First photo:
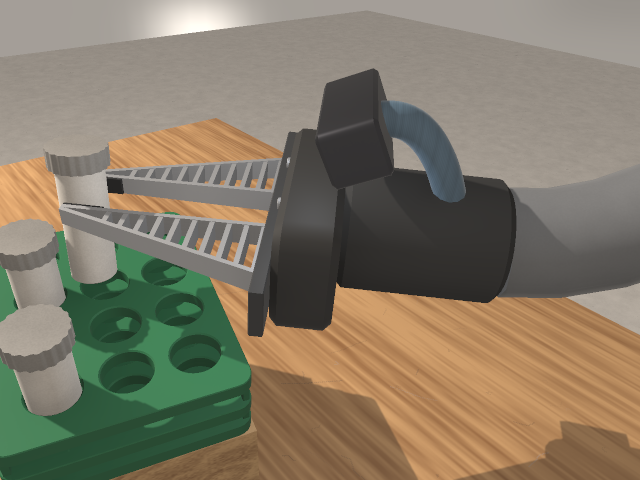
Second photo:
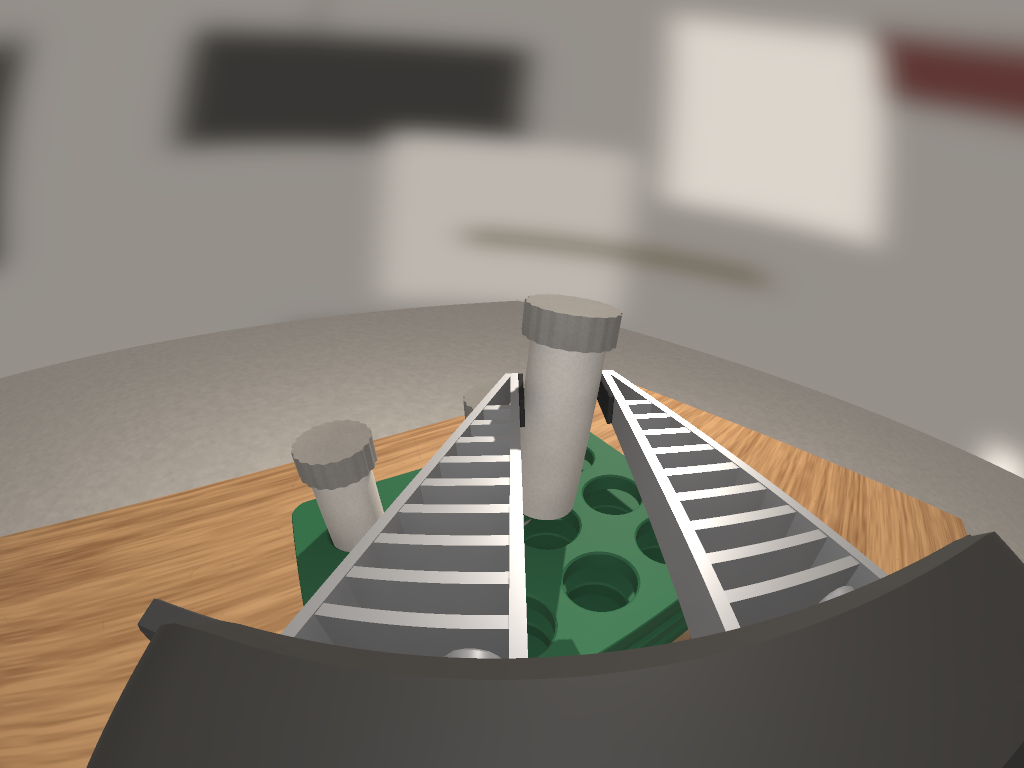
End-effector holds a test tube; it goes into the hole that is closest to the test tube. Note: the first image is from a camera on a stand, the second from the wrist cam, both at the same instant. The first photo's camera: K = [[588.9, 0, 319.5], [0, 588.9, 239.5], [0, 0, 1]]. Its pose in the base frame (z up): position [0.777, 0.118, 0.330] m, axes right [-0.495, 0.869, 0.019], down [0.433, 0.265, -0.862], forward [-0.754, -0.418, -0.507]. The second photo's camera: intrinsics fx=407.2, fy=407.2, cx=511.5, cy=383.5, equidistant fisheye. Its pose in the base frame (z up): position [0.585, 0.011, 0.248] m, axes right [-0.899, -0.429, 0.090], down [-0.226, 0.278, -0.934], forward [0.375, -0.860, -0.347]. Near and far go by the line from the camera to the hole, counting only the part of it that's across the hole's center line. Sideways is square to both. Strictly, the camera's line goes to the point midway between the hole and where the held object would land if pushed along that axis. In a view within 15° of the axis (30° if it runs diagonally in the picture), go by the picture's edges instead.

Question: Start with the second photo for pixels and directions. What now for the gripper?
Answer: Tilt the test tube's tail end 7° left, pivoting on its tip. Shift the test tube 1.8 mm right and 3.5 mm closer to the camera. Then guide it straight in.
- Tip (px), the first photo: (94, 272)
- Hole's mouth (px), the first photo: (105, 283)
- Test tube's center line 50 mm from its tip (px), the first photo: (81, 181)
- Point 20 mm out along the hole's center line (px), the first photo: (99, 252)
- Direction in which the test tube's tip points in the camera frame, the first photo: [-0.07, 0.86, 0.50]
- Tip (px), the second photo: (542, 501)
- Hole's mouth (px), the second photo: (546, 524)
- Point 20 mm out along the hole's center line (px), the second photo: (547, 479)
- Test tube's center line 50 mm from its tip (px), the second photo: (564, 365)
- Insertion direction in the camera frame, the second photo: [0.03, 0.91, 0.41]
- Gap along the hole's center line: 7.8 mm
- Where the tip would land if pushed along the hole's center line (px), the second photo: (541, 517)
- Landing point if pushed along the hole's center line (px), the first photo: (97, 284)
